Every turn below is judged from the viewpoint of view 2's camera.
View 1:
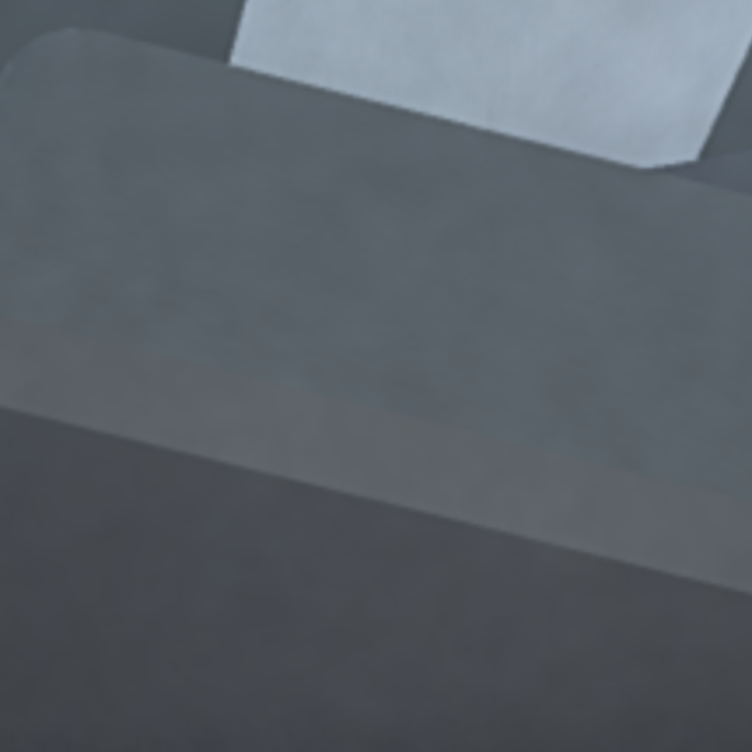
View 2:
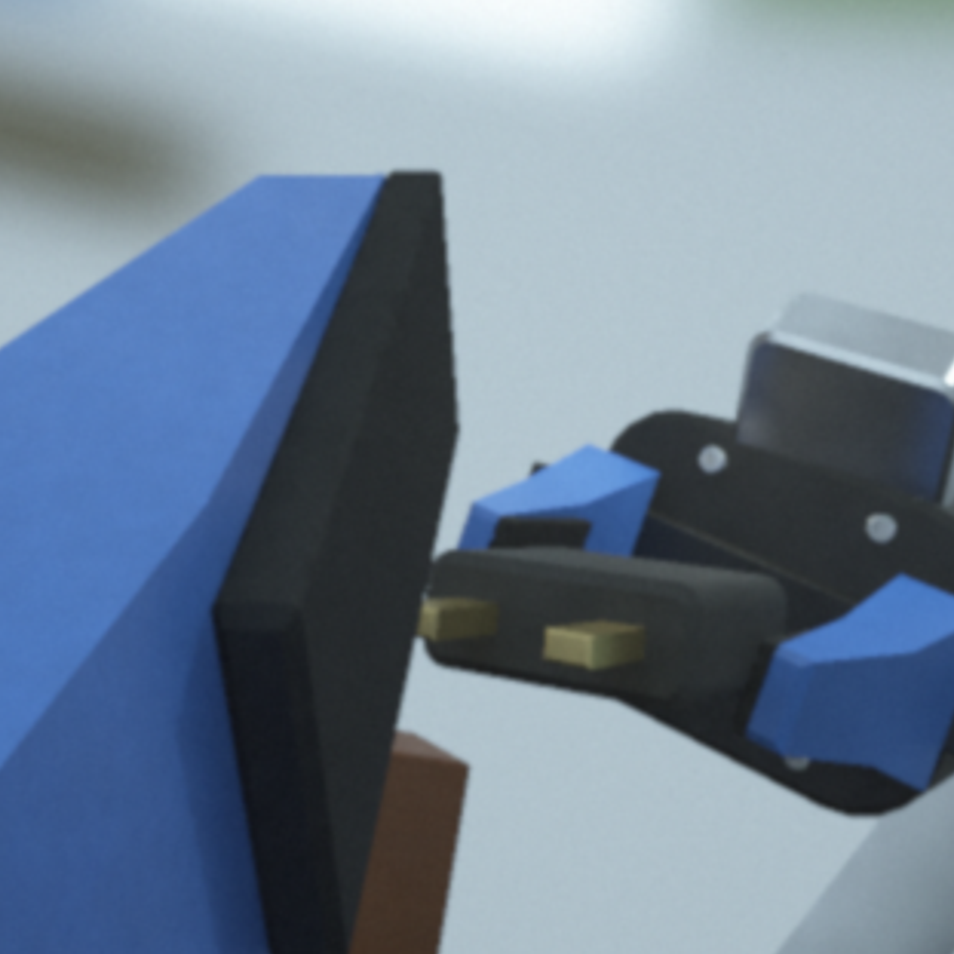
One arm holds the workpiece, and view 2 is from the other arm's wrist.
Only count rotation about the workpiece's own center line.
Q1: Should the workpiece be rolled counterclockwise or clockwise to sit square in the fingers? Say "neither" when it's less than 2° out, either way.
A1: Clockwise
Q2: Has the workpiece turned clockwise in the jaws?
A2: No
